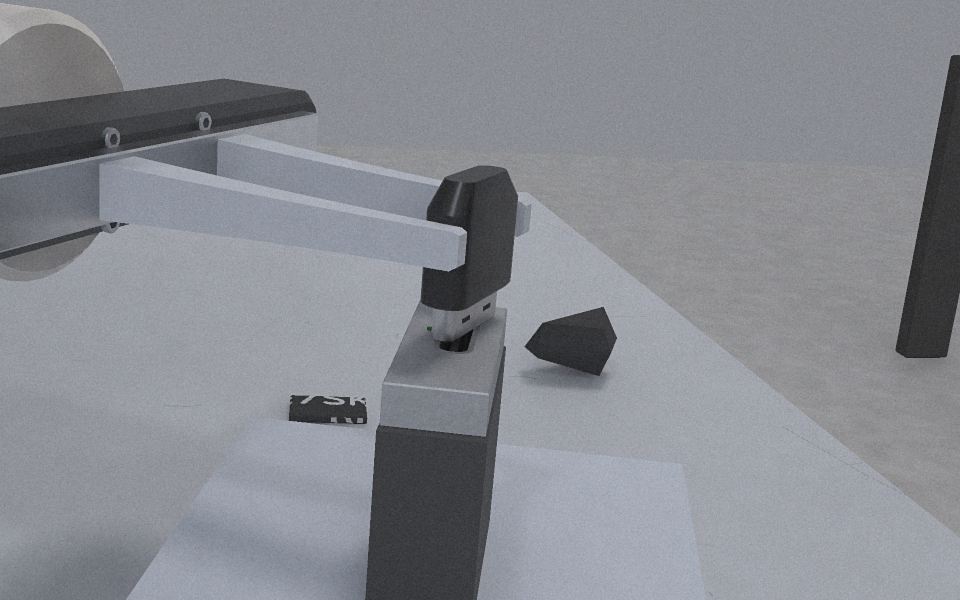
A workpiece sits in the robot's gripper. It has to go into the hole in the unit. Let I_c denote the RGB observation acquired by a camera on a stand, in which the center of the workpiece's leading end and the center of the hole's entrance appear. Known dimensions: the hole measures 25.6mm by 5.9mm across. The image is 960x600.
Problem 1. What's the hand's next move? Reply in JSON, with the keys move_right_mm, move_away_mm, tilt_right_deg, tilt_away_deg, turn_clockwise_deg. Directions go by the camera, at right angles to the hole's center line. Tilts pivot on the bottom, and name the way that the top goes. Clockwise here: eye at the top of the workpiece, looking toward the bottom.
{"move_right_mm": -1.1, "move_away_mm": -3.9, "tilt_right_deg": 0, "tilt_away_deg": 0, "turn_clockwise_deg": -19}

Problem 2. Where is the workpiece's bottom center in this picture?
(464, 326)

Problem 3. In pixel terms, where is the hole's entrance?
(458, 332)

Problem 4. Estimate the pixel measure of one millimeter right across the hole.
4.7

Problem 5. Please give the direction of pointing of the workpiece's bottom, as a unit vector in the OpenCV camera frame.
[-0.08, 0.95, 0.29]

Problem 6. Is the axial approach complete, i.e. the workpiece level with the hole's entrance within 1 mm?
Yes

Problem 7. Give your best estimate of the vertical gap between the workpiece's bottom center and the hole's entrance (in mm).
0.2 mm

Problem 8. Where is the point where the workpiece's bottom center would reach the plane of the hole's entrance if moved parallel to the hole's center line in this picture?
(464, 327)

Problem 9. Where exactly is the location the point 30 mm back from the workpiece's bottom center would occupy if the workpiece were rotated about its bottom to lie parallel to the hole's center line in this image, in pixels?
(475, 189)
